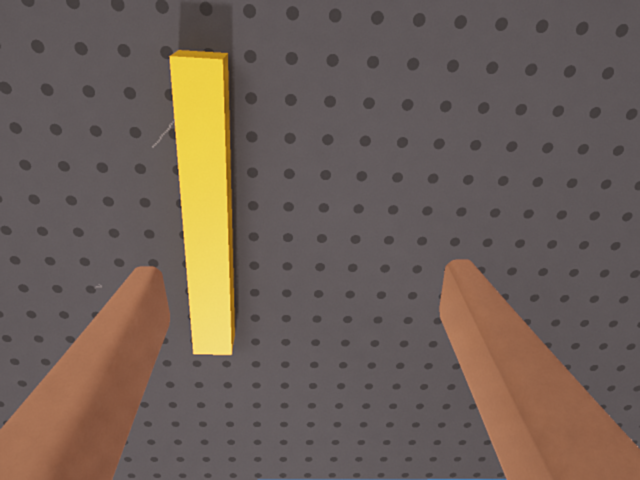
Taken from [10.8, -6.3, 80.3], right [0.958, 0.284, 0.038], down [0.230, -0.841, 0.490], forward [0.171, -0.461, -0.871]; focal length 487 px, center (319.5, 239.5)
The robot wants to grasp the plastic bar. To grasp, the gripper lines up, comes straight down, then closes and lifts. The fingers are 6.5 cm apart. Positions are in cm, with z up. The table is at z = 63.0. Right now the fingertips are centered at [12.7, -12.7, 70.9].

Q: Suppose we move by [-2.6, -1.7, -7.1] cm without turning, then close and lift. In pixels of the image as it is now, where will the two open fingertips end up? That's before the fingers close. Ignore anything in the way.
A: [133, 202] and [310, 199]

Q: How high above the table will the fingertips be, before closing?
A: 0.8 cm

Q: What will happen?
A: It's held firmly, and lifts cleanly.

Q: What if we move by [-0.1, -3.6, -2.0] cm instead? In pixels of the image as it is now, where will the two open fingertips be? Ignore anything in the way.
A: [161, 351] and [375, 345]

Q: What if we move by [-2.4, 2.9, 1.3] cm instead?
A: [34, 179] and [405, 173]

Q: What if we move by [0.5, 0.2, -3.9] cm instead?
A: [213, 216] and [426, 212]

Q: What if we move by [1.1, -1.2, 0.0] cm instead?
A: [206, 342] and [464, 335]
